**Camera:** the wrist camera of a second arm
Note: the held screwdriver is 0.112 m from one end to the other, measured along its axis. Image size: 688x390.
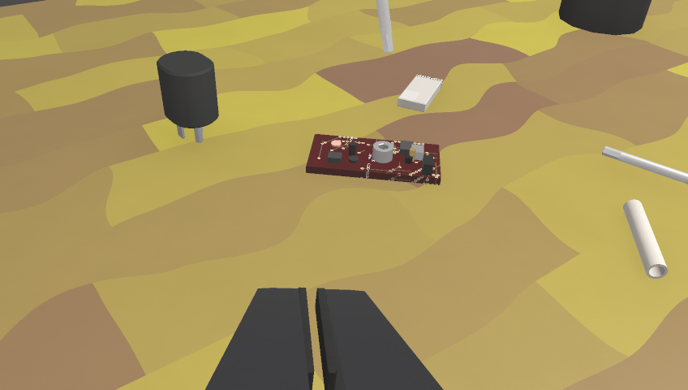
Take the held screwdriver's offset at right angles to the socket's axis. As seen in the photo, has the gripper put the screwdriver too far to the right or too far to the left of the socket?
It has put it too far to the left.
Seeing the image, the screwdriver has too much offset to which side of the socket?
The left
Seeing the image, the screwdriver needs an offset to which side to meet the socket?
The right
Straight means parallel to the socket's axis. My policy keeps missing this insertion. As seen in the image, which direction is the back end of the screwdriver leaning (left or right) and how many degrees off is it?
Left, 12.5 degrees
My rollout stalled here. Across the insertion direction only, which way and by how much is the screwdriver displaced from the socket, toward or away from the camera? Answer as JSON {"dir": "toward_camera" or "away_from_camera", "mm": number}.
{"dir": "toward_camera", "mm": 9}
